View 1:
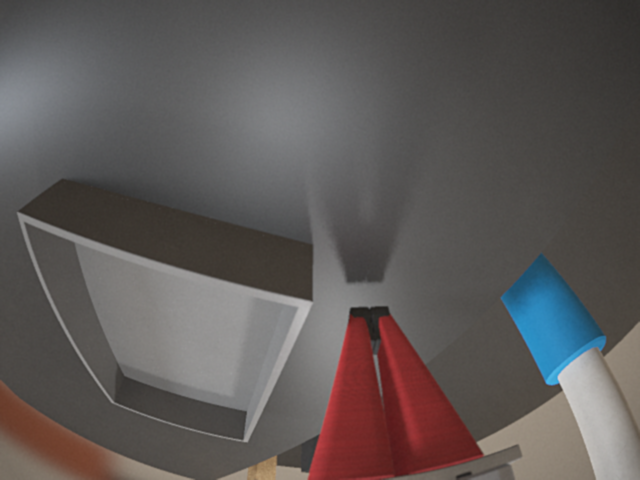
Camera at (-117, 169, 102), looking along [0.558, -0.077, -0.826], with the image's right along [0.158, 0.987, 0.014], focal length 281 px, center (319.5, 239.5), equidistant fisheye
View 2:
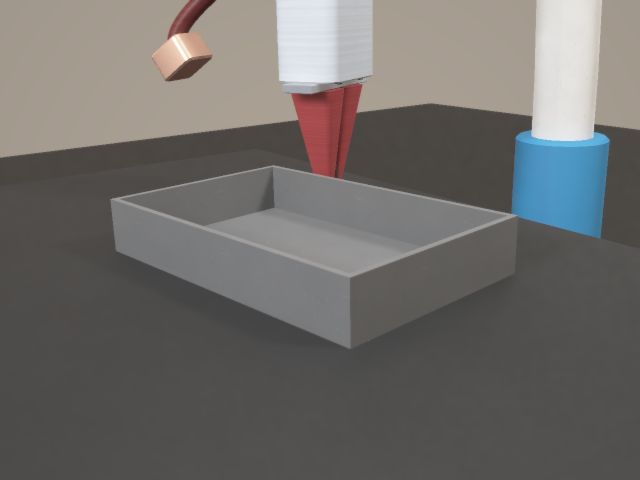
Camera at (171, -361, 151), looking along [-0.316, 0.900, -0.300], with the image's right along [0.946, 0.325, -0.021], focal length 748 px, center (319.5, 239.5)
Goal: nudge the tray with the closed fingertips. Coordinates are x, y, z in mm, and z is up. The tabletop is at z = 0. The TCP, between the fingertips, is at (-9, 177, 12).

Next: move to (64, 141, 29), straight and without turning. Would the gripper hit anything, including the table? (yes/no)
no

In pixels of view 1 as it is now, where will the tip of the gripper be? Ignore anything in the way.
(319, 406)

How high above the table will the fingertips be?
29 mm

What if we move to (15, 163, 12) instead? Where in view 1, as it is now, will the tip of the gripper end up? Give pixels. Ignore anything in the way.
(344, 344)

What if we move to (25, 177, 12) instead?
(369, 350)

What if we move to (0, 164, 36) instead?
(347, 367)

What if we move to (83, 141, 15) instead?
(324, 398)

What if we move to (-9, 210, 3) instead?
(427, 289)
